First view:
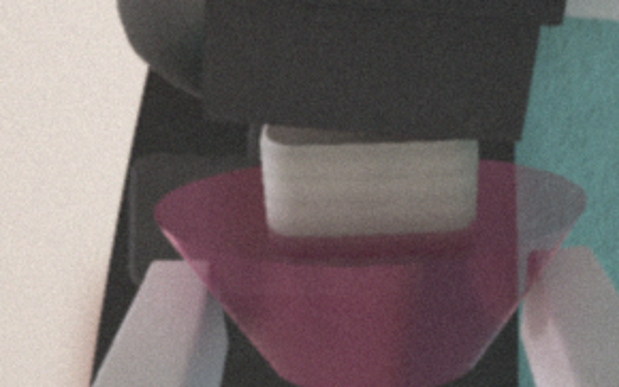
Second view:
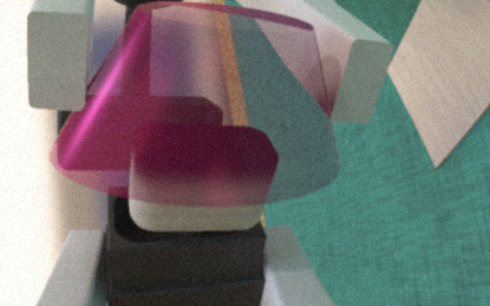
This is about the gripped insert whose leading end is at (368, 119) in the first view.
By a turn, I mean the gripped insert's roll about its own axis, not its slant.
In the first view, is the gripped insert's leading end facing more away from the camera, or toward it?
Toward
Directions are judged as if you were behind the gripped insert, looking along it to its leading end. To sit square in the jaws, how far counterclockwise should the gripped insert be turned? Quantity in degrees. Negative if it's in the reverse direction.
0
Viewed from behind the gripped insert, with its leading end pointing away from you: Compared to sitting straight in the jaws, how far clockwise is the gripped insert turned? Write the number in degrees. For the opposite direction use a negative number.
0
